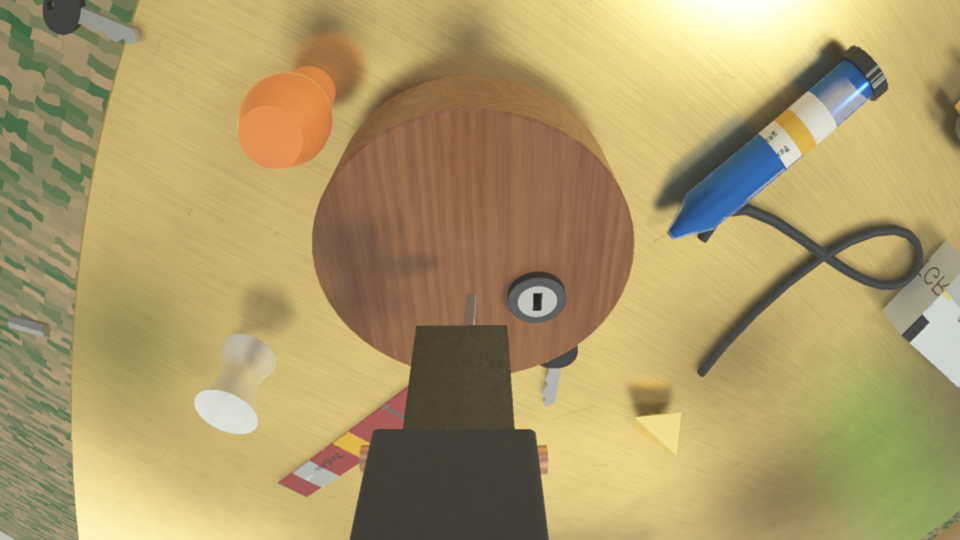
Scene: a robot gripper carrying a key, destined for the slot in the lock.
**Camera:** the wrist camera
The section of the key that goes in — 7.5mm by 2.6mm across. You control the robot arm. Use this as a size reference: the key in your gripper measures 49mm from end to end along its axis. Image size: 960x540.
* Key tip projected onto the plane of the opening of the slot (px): (472, 263)

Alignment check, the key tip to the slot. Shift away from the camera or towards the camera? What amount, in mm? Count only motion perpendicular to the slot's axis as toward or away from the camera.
Away, 18 mm

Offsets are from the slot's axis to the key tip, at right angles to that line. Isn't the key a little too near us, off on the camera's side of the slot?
Yes
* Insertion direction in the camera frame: [-0.01, -0.59, 0.81]

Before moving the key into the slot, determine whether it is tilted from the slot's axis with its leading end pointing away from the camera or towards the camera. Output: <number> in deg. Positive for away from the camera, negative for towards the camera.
4.5

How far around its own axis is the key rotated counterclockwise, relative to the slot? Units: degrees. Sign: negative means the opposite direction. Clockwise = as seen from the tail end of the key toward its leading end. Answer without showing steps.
-1.5
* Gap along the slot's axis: 18 mm
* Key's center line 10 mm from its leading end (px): (469, 318)
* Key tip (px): (471, 298)
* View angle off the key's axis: 35.0°
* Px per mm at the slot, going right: 2.9
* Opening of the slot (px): (537, 301)
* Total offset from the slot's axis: 28 mm
